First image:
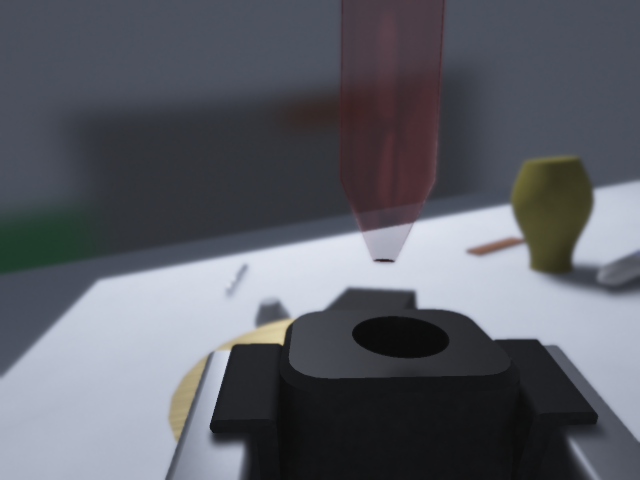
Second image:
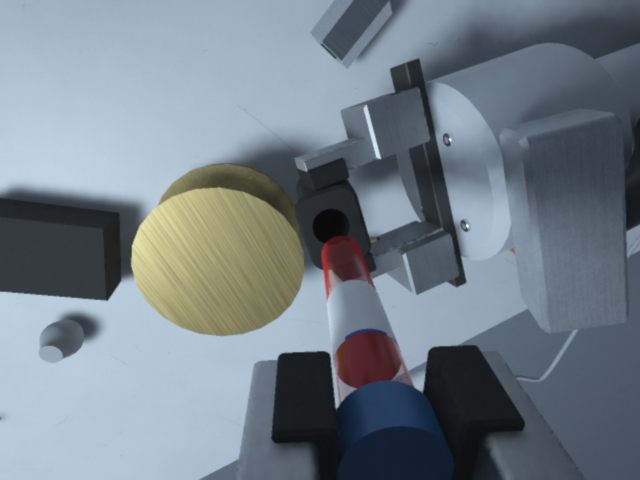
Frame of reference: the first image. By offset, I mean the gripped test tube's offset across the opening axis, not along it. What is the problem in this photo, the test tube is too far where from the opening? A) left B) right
A

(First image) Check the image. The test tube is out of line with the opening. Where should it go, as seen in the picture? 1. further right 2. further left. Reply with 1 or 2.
1

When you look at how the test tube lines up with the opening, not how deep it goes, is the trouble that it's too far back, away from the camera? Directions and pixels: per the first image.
No

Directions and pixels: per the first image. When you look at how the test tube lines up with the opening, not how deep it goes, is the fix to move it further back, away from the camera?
Yes

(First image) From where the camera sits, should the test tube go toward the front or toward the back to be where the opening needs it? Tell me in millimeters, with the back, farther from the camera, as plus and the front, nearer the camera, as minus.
+1.4 mm
